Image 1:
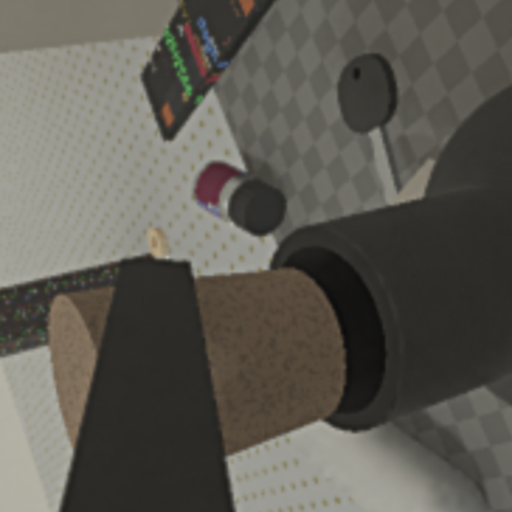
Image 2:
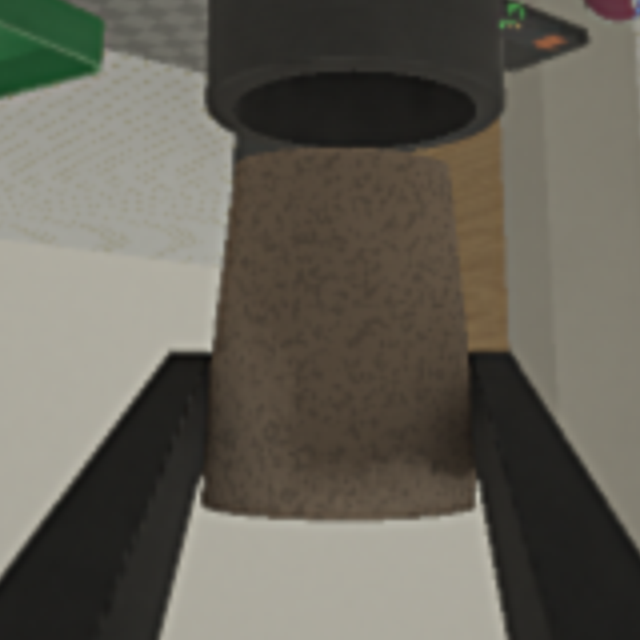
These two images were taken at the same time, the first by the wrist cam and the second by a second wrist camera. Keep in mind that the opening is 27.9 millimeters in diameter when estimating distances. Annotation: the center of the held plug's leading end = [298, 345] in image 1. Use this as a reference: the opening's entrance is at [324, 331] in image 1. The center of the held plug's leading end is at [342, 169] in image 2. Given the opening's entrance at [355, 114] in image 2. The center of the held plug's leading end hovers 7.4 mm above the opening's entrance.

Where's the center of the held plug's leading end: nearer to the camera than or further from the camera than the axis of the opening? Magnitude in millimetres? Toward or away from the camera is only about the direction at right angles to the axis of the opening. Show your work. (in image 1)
Image 1: leading end at [298, 345], opening at [324, 331]
Image 2: leading end at [342, 169], opening at [355, 114]
Let g be the gap along the axis, d the offset away from image 1's camera, and s the offset downward in image 1
s ≈ 0.9 mm
In image 1 it looks 4.3 mm out along the axis: 0.81 g + 0.58 d = 4.3
In image 2 it looks -1.4 mm across the axis (right is positive): 0.71 d + 0.7 s = -1.4
Solving: g = 7.4 mm, d = -2.9 mm
Answer: nearer, 2.9 mm

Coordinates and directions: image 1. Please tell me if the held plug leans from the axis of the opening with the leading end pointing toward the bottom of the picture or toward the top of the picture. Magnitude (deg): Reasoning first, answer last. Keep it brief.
Leading end at [298, 345]
30 mm back along its center line: [115, 388]
If it were straight, that would be at [122, 400]
The difference has a component of 13.6 px toward the top of the picture
At about 7.18 px/mm, that's 13.6 / 7.18 = 1.9 mm
Its tail end leans asin(1.9 / 30) = 4° that way, so its leading end points toward the bottom of the picture
Answer: down, 4 degrees

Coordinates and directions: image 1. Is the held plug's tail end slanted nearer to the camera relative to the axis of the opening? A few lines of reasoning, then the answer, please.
Leading end at [298, 345]
30 mm back along its center line: [115, 388]
If it were straight, that would be at [122, 400]
The difference has a component of 3.9 px further from the camera
At about 2.42 px/mm, that's 3.9 / 2.42 = 1.6 mm
Its tail end leans asin(1.6 / 30) = 3° that way, so its leading end points nearer to the camera
Answer: no

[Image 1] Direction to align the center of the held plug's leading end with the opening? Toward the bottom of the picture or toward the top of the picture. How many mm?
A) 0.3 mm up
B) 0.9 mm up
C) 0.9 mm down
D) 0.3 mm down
B
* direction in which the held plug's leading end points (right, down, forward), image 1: [0.92, -0.21, 0.33]
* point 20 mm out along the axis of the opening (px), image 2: [354, 287]
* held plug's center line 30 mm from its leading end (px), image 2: [339, 450]
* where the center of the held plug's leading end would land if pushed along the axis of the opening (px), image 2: [342, 106]
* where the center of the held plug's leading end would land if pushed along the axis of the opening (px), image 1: [336, 333]
